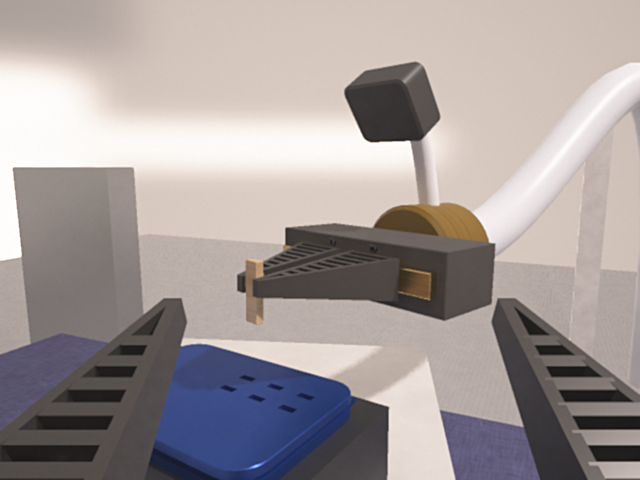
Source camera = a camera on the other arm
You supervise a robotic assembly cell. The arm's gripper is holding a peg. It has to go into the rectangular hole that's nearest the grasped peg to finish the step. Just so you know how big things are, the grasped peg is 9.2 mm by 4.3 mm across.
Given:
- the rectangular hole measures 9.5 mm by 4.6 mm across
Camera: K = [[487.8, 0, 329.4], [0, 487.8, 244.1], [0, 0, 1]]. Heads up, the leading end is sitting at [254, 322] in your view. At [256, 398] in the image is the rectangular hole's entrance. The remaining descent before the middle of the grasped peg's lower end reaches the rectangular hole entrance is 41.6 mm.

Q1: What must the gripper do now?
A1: Turn the peg 13° counterclockwise, as seen from its upper end. Then push it straight in.
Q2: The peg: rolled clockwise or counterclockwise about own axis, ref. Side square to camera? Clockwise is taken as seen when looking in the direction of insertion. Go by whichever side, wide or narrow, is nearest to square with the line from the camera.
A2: counterclockwise
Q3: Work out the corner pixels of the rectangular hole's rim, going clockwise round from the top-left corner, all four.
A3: [246, 397], [252, 394], [266, 398], [260, 402]
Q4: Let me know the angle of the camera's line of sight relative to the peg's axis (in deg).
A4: 72°
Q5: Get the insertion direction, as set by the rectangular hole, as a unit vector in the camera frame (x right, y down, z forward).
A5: [0.00, 0.99, 0.17]
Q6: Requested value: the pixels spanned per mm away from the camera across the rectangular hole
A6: 0.9
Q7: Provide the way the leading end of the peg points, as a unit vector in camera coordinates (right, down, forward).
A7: [-0.02, 0.99, 0.15]
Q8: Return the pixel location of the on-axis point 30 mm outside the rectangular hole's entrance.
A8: [255, 343]
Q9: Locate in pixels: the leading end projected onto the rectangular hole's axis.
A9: [254, 322]
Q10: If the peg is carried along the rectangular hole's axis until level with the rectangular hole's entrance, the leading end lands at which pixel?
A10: [256, 398]
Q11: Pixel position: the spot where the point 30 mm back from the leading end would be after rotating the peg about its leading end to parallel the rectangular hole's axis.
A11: [253, 265]
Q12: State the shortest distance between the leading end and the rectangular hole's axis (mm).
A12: 0.0 mm
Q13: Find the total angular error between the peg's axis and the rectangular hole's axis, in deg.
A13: 1°
